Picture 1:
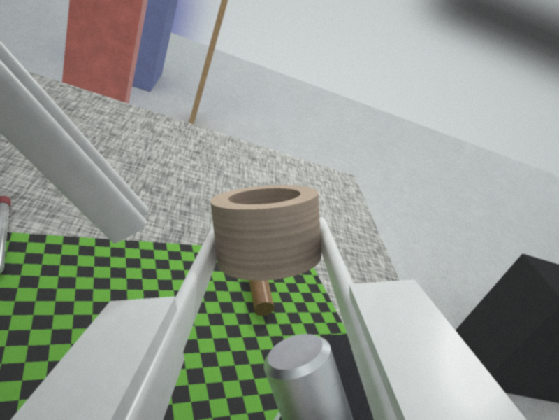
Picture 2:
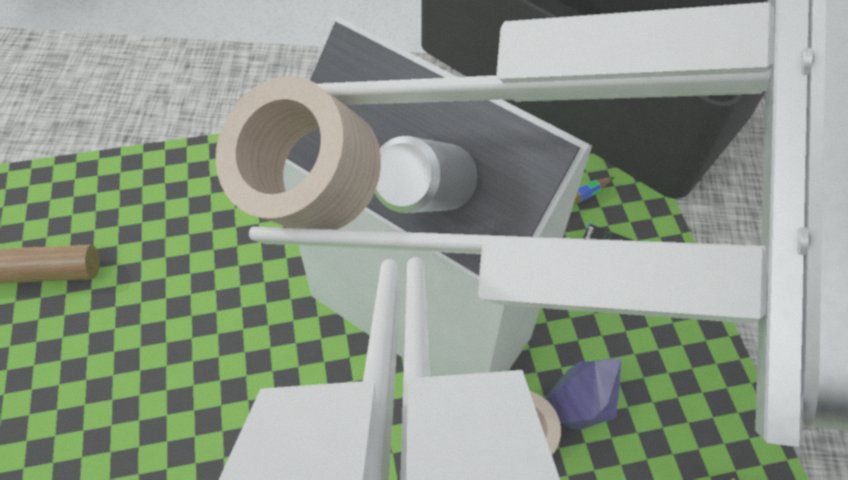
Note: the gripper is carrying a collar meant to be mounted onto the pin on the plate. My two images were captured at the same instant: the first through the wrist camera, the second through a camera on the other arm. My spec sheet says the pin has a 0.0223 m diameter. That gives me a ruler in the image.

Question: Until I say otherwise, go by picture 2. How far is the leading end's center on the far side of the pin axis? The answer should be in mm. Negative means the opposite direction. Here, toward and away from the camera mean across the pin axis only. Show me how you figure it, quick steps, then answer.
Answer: Picture 2: leading end at [321, 170], pin at [401, 174]
Picture 1: leading end at [269, 259], pin at [294, 350]
Let g be the gap along the axis, d the offset away from picture 2's camera, and s the offset downward in picture 2
s ≈ 0.1 mm
In picture 2 it looks 20.7 mm out along the axis: 0.41 g + 0.91 d = 20.7
In picture 1 it looks 29.4 mm out along the axis: 0.86 g + 0.51 d + 0.1 s = 29.4
Solving: g = 28.2 mm, d = 10.0 mm
Answer: 10.0

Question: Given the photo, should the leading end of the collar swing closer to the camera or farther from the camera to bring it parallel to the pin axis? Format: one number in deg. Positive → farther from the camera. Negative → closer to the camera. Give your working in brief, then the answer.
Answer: Leading end at [321, 170]
20 mm back along its center line: [280, 147]
If it were straight, that would be at [277, 167]
The difference has a component of 0.7 px closer to the camera
At about 3.63 px/mm, that's 0.7 / 3.63 = 0.2 mm
Its tail end leans asin(0.2 / 20) = 1° that way, so its leading end points farther from the camera
Answer: -1

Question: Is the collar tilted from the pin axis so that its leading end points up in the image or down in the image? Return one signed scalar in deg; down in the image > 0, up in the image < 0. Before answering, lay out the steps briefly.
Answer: Leading end at [321, 170]
20 mm back along its center line: [280, 147]
If it were straight, that would be at [277, 167]
The difference has a component of 19.8 px up in the image
At about 4.31 px/mm, that's 19.8 / 4.31 = 4.6 mm
Its tail end leans asin(4.6 / 20) = 13° that way, so its leading end points down in the image
Answer: 13

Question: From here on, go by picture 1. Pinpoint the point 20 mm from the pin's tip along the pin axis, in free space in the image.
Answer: [276, 295]

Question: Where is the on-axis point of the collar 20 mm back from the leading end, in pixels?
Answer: [264, 199]

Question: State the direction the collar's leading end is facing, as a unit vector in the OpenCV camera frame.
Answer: [0.07, 0.97, 0.25]

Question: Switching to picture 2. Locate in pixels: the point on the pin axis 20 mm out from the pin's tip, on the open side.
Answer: [370, 172]

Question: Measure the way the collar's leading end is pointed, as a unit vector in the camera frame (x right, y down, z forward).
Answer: [0.35, 0.17, 0.92]

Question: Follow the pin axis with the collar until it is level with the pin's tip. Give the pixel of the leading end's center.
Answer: [371, 173]

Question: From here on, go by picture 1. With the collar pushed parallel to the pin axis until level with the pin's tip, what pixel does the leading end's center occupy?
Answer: [294, 334]
